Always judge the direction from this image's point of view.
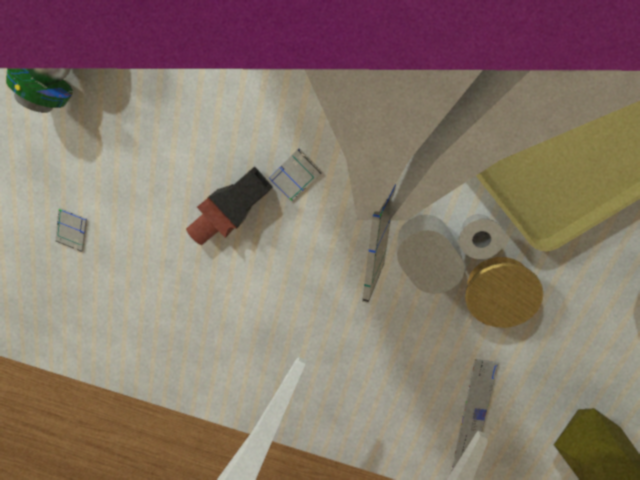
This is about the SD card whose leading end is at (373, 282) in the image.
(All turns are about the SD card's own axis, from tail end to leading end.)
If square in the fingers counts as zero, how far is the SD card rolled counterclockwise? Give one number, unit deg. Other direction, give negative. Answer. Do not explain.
-19.0
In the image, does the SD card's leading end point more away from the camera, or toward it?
Away
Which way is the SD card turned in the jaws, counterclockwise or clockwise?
Clockwise
